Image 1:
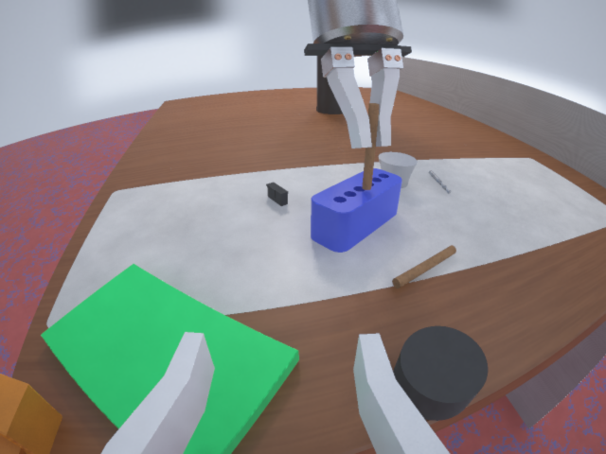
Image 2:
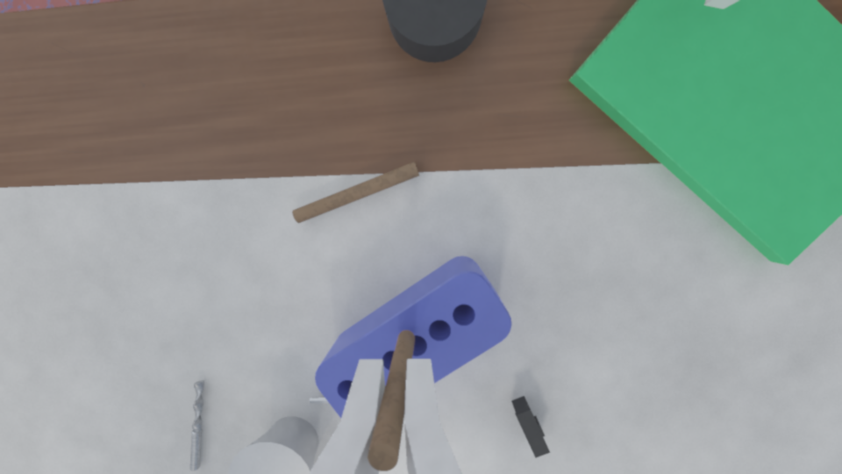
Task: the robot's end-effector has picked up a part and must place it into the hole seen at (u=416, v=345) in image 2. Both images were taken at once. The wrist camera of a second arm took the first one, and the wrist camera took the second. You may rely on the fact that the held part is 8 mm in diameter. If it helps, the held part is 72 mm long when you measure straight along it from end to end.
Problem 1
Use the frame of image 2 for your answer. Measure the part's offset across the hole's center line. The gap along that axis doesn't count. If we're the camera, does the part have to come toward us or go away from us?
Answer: away from us
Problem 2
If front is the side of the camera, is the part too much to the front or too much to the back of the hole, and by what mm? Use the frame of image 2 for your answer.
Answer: Too much to the front, 4.4 mm.
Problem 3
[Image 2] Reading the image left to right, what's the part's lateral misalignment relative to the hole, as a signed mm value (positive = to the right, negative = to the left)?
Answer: -5.1 mm
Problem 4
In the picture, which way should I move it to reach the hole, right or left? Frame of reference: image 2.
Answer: right
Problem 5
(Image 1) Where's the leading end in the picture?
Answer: (366, 188)
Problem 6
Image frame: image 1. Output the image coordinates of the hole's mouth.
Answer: (359, 188)
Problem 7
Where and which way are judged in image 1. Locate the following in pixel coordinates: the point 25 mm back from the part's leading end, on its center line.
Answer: (369, 160)
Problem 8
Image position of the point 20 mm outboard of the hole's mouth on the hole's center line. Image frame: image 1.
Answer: (361, 167)
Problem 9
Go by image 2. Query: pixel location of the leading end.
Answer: (406, 338)
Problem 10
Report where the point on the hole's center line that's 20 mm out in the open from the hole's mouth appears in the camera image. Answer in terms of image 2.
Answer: (413, 367)
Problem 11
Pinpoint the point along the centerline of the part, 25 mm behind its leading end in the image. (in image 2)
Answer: (401, 365)
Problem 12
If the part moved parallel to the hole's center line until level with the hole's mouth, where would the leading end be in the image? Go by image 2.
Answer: (406, 335)
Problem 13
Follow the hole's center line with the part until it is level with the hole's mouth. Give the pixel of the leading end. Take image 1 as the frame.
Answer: (366, 191)
